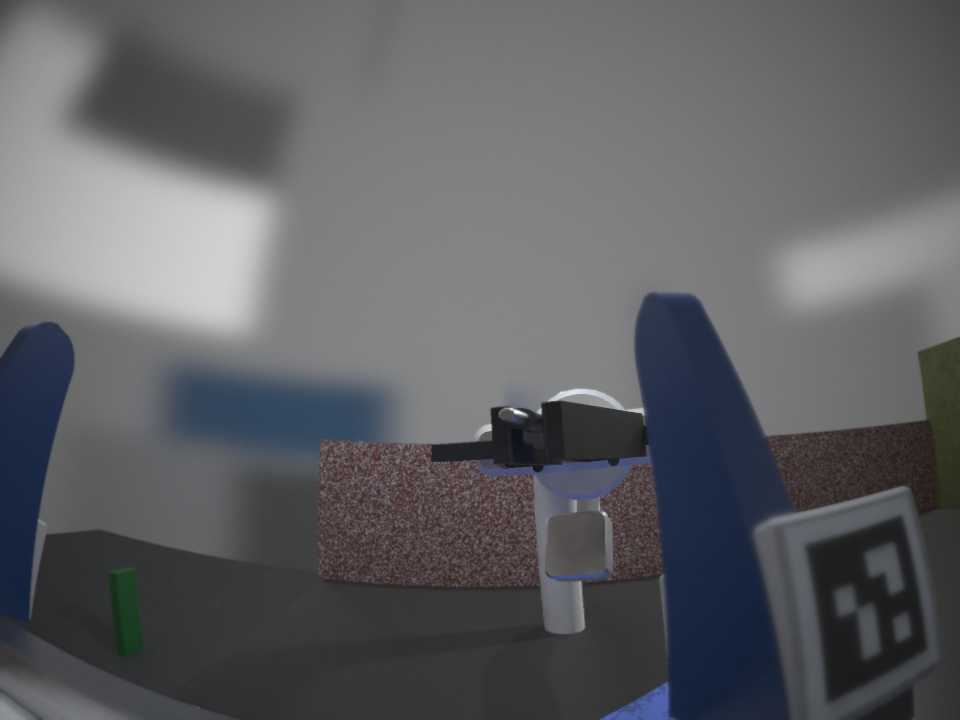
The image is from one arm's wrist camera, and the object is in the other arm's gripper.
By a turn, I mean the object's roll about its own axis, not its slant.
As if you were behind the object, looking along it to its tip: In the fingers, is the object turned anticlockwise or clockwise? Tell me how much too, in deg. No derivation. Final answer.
anticlockwise, 6°
